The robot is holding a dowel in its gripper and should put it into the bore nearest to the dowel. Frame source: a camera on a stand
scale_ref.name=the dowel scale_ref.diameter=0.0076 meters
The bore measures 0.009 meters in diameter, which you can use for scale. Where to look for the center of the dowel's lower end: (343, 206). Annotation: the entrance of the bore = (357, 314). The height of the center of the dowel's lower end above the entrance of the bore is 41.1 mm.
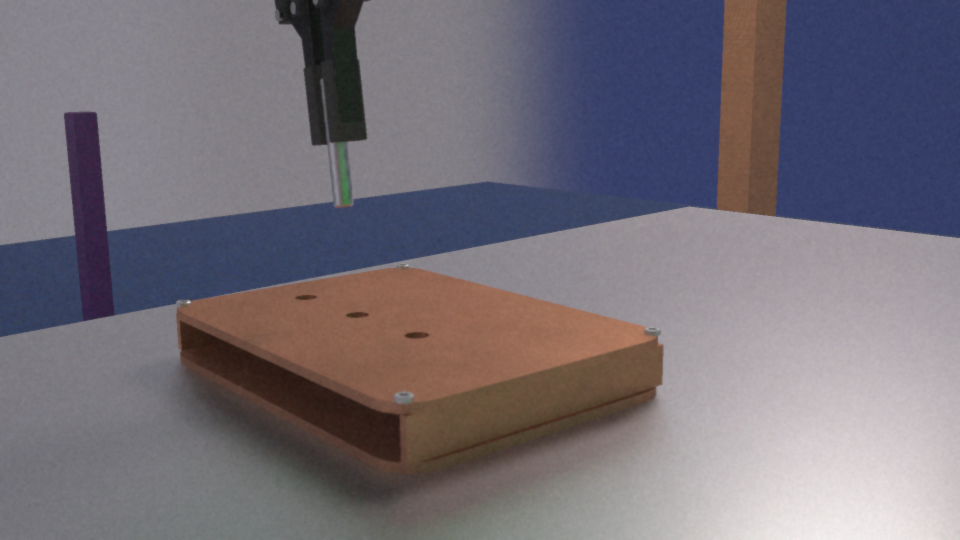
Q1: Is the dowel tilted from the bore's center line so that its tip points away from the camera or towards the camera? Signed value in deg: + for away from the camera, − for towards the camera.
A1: -7
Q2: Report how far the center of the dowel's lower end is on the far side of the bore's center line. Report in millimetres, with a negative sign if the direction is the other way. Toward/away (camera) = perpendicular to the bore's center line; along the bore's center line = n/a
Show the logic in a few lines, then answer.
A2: Tip at (343, 206), bore at (357, 314)
Gap along the axis ≈ 41.1 mm
Pushed straight in, it lands at (347, 311)
Its miss has a component of 4.2 px away from the camera
Scale that way ≈ 0.63 px/mm
Offset = 4.2 / 0.63 = 6.7 mm
Answer: 6.7
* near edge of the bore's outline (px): (357, 317)
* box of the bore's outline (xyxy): [345, 312, 368, 317]
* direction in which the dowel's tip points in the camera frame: [0.09, 0.99, 0.10]
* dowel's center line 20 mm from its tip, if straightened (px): (341, 154)
